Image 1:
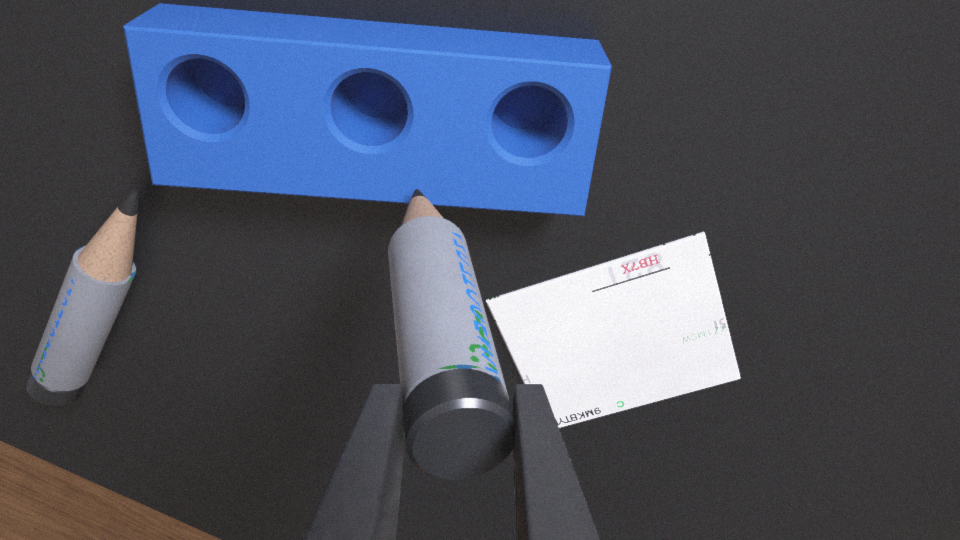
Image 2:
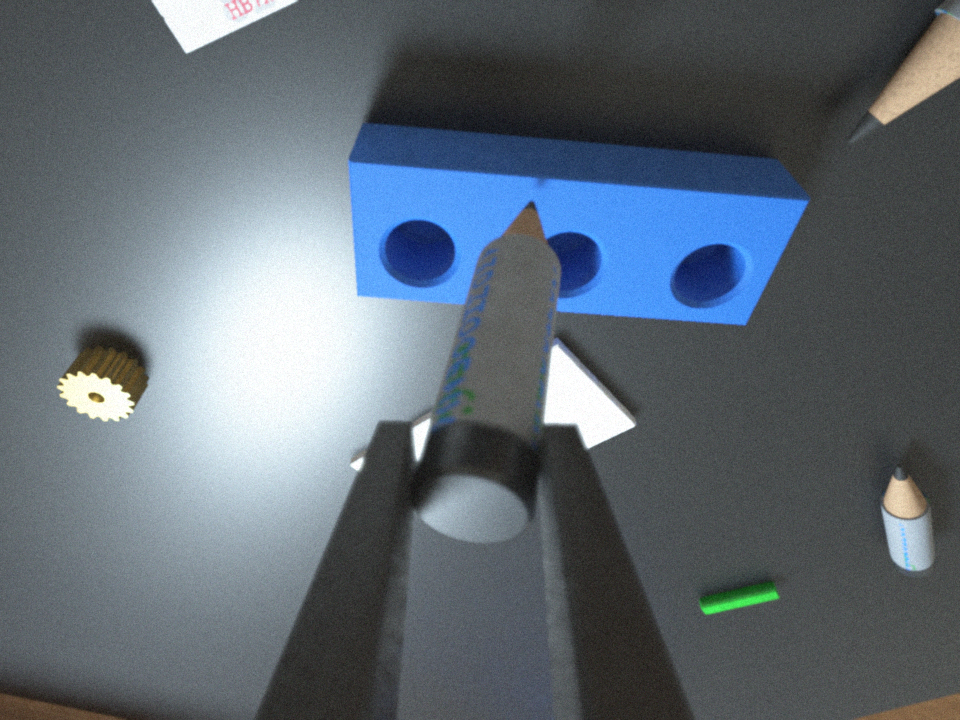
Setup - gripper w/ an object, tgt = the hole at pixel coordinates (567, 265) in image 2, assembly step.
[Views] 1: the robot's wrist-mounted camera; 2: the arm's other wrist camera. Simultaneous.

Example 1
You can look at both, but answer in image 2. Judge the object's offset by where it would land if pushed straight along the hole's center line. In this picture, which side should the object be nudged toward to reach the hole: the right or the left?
It should be nudged toward the right.
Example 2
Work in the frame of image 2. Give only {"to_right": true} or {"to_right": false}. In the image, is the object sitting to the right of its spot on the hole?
{"to_right": false}
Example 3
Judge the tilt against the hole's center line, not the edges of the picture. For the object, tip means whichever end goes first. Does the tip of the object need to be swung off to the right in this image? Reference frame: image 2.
No.
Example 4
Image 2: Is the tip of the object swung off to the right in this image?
Yes.
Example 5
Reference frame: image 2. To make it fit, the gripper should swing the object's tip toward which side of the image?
Left
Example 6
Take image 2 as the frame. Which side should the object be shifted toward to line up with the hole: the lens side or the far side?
the far side
